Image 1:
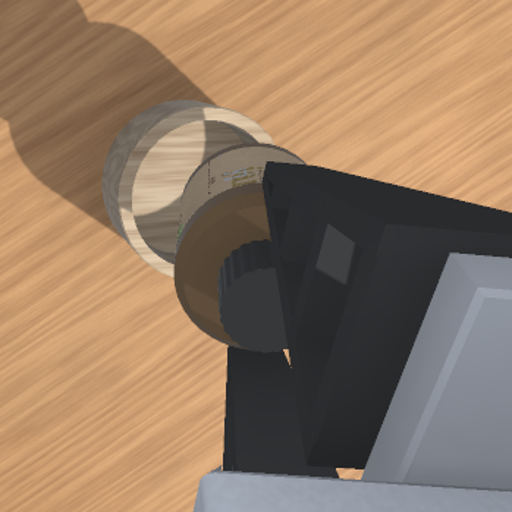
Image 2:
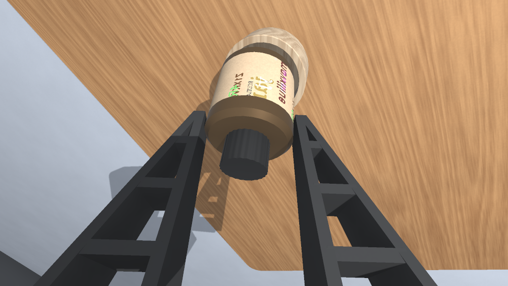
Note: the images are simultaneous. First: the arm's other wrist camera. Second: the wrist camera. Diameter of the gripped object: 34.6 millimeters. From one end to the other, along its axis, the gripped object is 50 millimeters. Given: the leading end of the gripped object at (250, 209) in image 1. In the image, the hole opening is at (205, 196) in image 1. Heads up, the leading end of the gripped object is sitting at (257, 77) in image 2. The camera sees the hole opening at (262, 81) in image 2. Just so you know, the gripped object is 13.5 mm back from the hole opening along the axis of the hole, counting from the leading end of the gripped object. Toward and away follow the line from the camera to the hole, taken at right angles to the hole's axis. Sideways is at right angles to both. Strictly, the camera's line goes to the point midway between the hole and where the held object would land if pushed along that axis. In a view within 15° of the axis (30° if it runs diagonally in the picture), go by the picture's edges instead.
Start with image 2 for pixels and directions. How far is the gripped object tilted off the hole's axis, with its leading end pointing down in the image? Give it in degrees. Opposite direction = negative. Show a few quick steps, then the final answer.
Leading end at (257, 77)
30 mm back along its center line: (250, 126)
If it were straight, that would be at (238, 105)
The difference has a component of 22.6 px down in the image
At about 2.25 px/mm, that's 22.6 / 2.25 = 10.0 mm
Its tail end leans asin(10.0 / 30) = 19° that way, so its leading end points up in the image
Answer: -19
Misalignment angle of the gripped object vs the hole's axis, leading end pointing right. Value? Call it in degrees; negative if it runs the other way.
-7
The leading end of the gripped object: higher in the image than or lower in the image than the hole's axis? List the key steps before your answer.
Leading end at (257, 77), hole at (262, 81)
Gap along the axis ≈ 13.5 mm
Pushed straight in, it lands at (263, 68)
Its miss has a component of 12.6 px up in the image
Scale that way ≈ 1.84 px/mm
Offset = 12.6 / 1.84 = 6.8 mm
Answer: higher
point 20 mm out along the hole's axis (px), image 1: (234, 215)
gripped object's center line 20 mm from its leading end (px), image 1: (256, 242)
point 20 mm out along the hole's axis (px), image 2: (252, 96)
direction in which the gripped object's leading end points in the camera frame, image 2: [0.11, -0.82, 0.56]
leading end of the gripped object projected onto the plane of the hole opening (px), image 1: (229, 197)
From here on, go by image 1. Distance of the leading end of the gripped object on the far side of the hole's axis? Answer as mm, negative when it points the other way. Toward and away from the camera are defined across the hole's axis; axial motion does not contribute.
6.2
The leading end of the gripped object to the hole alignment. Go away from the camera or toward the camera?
toward
